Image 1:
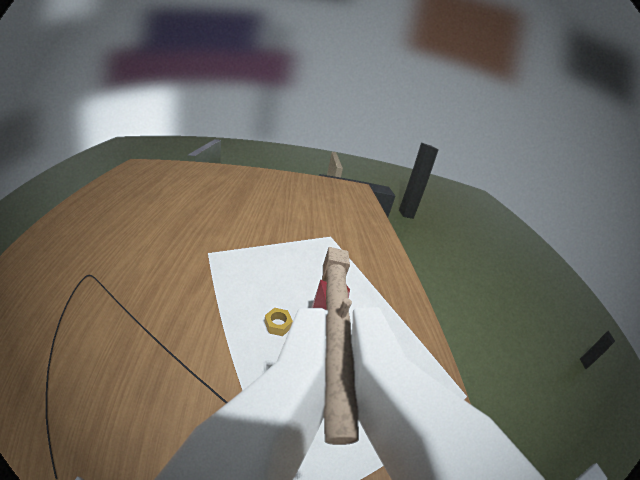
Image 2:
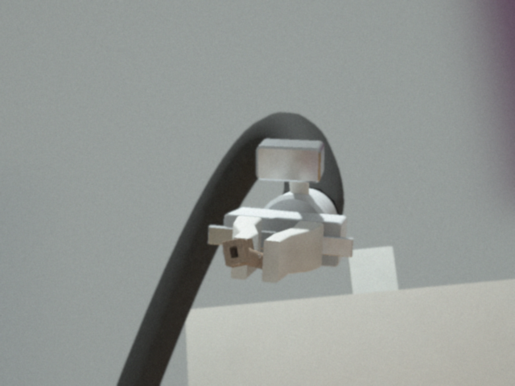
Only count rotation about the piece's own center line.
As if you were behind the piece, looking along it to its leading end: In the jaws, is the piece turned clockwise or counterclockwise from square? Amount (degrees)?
16° clockwise
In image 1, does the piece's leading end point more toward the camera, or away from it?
away
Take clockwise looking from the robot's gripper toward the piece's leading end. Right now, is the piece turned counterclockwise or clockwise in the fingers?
clockwise
